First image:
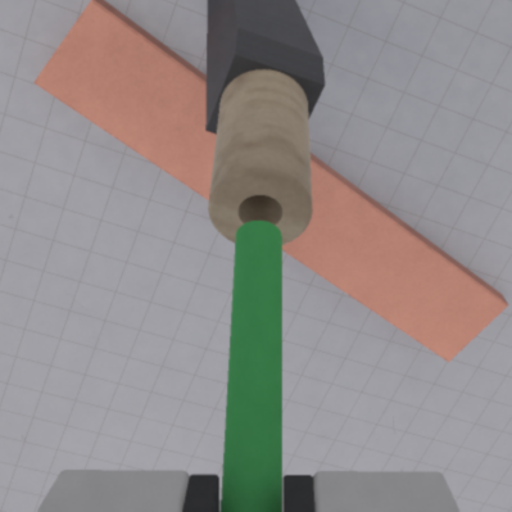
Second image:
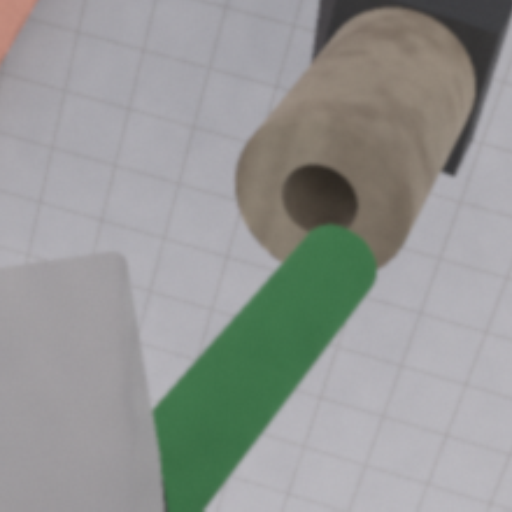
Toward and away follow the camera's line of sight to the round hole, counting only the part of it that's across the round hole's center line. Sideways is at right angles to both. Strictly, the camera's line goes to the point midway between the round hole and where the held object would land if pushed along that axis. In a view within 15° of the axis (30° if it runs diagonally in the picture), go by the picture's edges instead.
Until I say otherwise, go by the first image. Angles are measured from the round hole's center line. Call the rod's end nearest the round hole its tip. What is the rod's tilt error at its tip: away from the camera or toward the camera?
The tip is off by 6° toward the camera.

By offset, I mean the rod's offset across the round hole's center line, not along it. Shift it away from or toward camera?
Away
